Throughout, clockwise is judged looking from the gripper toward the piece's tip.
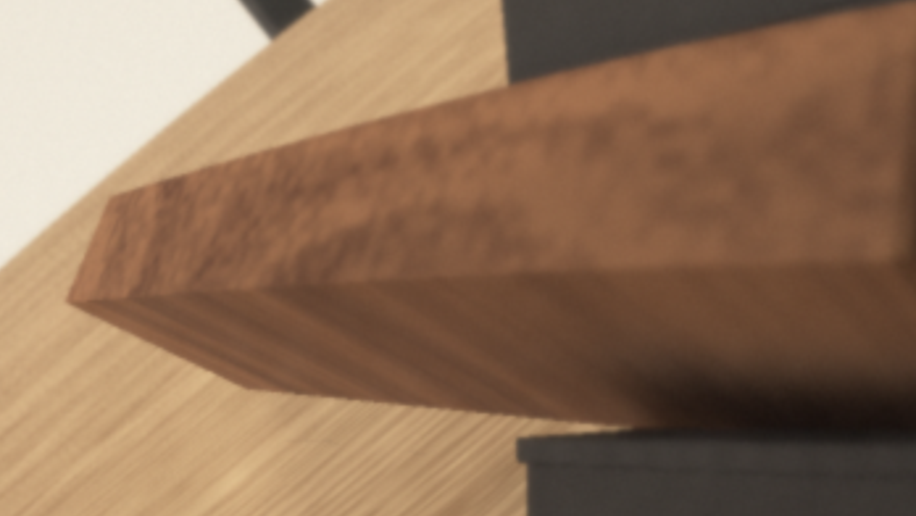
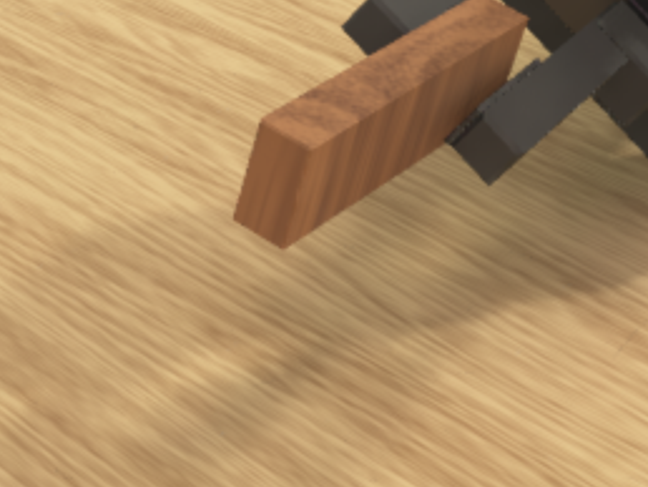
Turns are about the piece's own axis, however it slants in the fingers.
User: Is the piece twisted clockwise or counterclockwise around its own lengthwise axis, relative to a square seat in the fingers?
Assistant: Clockwise
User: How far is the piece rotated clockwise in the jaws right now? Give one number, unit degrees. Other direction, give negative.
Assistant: 23
